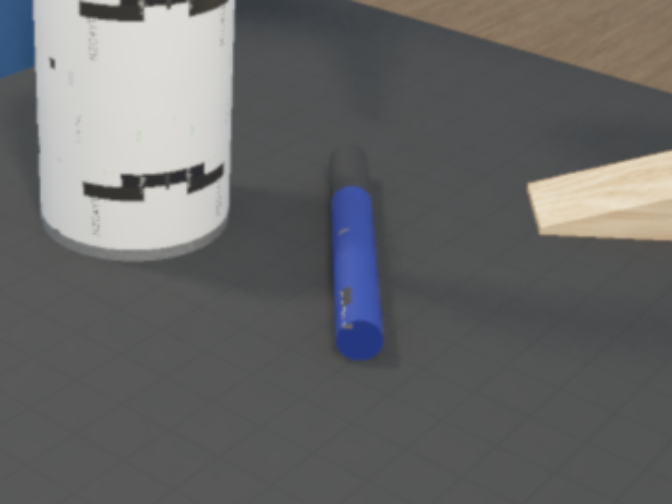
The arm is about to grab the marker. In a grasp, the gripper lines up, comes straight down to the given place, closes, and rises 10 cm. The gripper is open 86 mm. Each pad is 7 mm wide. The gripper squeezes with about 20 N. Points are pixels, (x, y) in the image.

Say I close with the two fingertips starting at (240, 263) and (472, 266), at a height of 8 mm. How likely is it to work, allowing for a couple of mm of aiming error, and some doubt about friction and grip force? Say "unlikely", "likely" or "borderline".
likely
